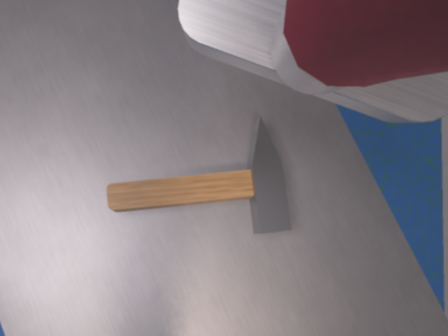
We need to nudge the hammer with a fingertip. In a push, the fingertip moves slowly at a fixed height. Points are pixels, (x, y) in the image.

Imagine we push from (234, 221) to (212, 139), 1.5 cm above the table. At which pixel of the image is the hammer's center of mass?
(259, 186)

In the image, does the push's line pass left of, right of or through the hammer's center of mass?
Left of it

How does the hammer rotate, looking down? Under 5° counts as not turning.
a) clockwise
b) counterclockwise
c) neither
a
